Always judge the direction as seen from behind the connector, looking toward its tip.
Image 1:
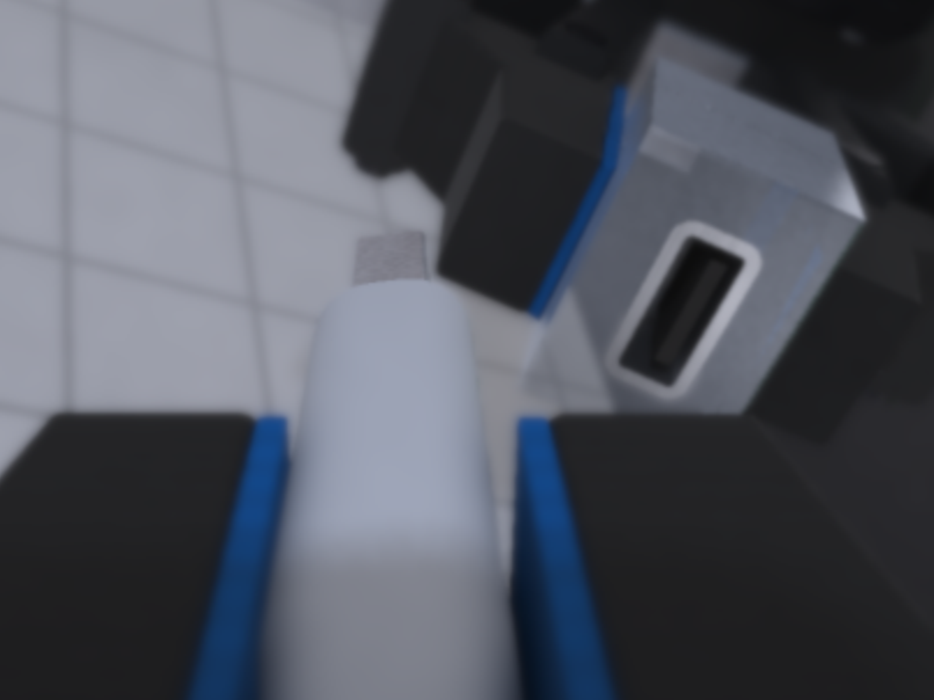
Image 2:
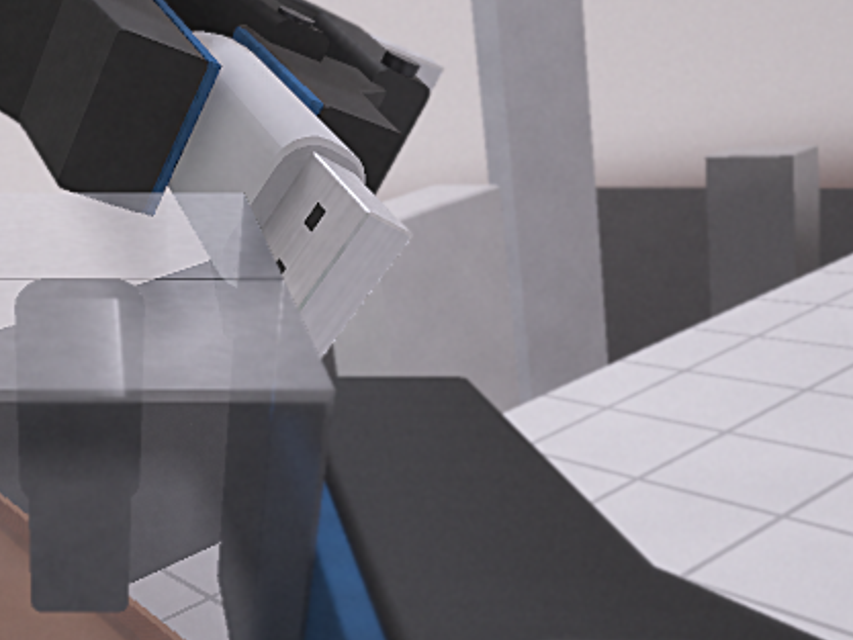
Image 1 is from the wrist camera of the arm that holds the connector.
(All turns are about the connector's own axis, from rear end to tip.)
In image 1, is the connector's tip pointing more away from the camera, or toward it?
away

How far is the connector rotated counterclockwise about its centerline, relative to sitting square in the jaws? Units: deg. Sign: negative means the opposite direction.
7.9
